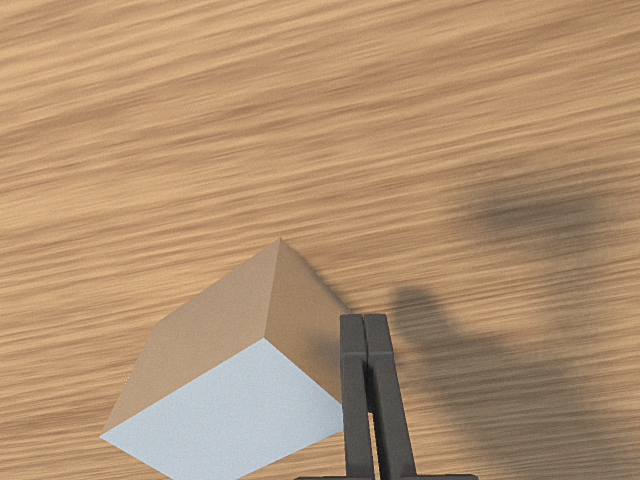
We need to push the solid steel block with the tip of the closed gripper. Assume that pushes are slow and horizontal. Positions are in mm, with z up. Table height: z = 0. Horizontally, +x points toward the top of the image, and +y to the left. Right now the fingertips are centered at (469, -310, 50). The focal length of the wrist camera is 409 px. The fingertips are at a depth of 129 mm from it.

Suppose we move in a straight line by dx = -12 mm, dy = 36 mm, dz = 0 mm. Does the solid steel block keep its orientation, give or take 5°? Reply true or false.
false

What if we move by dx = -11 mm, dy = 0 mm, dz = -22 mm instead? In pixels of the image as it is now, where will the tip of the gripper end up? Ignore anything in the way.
(355, 322)

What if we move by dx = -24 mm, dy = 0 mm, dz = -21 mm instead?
(354, 349)

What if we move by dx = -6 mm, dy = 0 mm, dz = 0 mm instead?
(361, 356)

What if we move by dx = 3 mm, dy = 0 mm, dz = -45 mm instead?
(352, 257)

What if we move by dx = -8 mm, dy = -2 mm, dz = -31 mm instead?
(359, 299)

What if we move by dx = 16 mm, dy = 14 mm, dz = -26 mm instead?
(316, 255)

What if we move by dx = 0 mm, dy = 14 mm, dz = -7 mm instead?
(318, 328)
